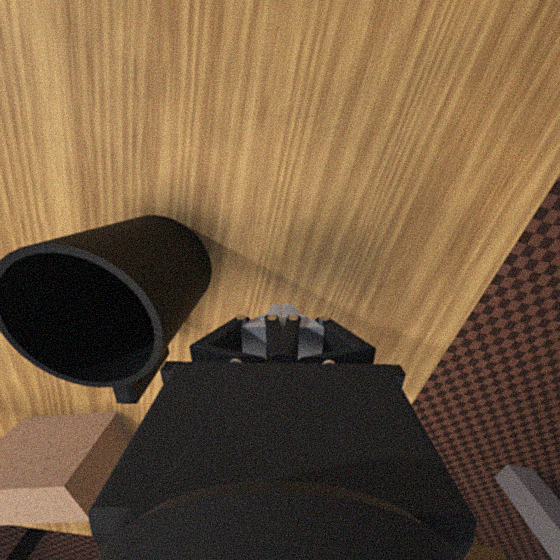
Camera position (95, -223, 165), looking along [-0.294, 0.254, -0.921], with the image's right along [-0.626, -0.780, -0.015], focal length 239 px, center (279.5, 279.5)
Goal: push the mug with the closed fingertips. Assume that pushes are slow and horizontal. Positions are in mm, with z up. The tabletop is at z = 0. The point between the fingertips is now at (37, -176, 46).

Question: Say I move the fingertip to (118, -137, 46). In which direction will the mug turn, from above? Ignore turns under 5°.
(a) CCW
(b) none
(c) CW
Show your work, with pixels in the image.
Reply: The push goes from (282, 319) to (126, 254).
In the image, it goes mostly left.
The center of mass is at (138, 293). Projected to the push's height, it's at (126, 302).
The push's line passes above the center of mass.
Pushing left, above the center of mass, turns it counterclockwise.
Answer: a

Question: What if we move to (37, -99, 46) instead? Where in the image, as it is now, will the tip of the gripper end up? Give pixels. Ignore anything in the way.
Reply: (191, 381)

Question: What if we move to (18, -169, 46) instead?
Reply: (293, 346)
